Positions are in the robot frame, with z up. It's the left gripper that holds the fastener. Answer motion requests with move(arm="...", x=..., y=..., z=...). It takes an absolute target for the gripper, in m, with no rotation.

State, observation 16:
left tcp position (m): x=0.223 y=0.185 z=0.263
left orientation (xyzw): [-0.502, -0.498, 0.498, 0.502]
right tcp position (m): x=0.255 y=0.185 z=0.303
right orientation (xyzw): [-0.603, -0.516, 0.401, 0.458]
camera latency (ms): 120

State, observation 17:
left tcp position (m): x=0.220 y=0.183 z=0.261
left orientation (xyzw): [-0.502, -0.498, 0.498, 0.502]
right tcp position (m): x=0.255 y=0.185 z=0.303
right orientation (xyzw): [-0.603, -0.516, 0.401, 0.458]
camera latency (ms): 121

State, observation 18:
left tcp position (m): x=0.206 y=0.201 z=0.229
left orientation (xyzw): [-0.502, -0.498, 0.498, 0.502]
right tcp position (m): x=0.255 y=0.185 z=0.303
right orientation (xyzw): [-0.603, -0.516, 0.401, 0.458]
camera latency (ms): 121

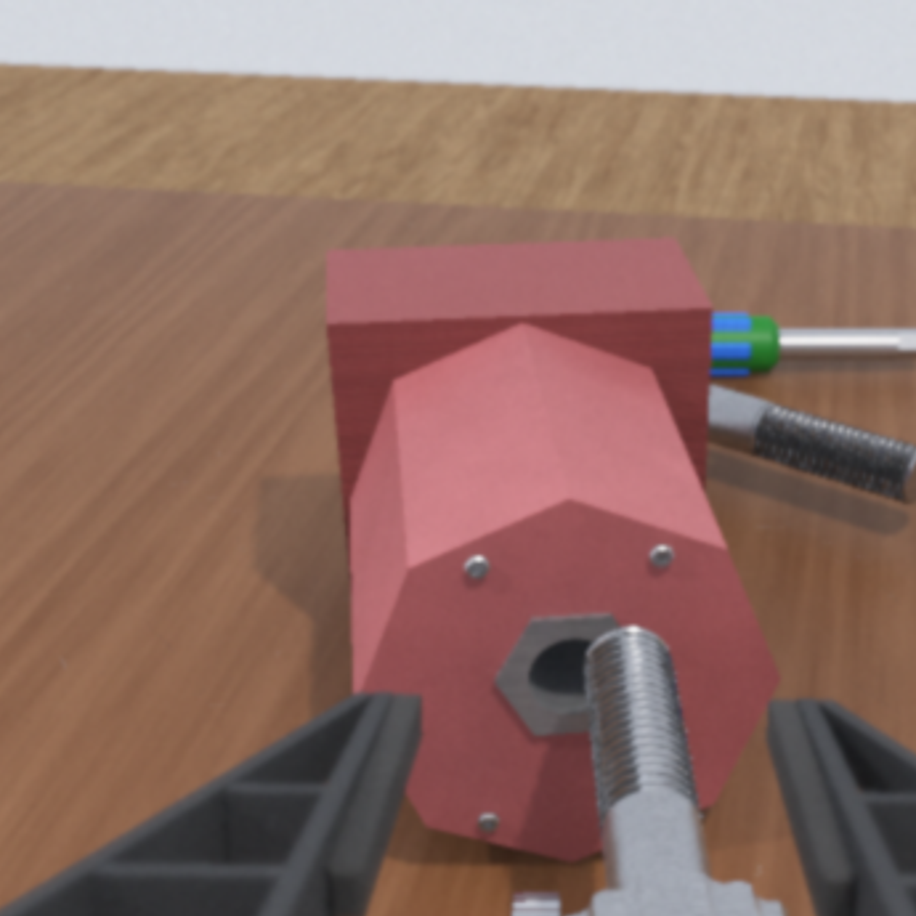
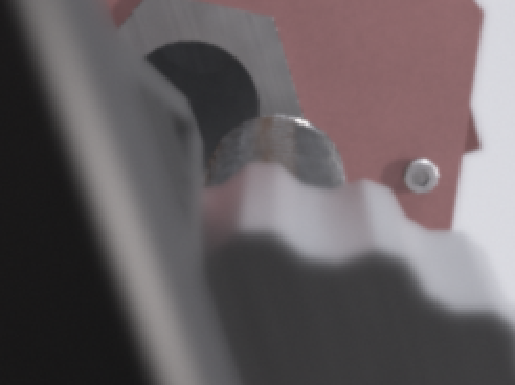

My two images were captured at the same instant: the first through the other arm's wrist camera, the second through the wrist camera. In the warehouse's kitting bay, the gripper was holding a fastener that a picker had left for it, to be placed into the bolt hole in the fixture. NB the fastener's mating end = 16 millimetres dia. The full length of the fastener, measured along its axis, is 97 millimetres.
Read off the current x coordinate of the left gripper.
0.206 m
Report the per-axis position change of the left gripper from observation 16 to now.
x=-0.017 y=0.016 z=-0.034
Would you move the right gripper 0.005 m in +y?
move(arm="right", x=0.255, y=0.190, z=0.303)
